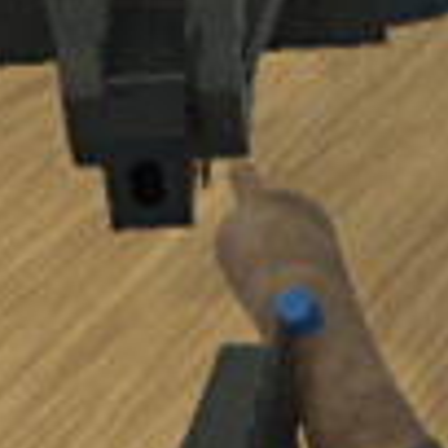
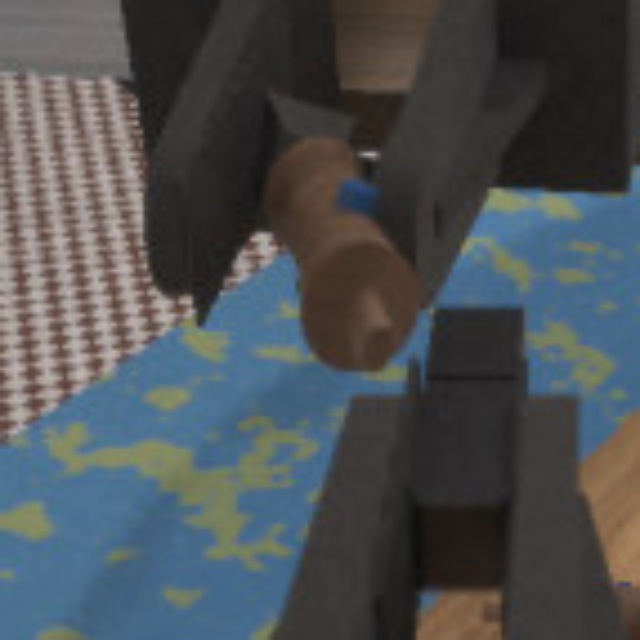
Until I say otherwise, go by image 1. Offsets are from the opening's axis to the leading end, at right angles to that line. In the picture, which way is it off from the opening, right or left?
right
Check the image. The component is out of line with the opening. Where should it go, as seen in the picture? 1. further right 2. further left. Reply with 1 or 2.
2
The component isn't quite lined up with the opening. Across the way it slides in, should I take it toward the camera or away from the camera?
away
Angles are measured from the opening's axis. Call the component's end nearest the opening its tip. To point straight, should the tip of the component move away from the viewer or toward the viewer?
away
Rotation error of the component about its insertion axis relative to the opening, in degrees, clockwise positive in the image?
-22
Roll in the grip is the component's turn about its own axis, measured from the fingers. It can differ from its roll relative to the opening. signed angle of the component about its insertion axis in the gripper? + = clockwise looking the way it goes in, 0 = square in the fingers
-20°
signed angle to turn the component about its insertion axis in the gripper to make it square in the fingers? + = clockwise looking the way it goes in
+20°
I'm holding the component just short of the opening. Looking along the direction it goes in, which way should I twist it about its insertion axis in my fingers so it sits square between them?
Clockwise
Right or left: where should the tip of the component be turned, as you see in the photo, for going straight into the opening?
right
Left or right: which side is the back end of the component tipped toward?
Right
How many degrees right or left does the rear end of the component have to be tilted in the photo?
15° left.
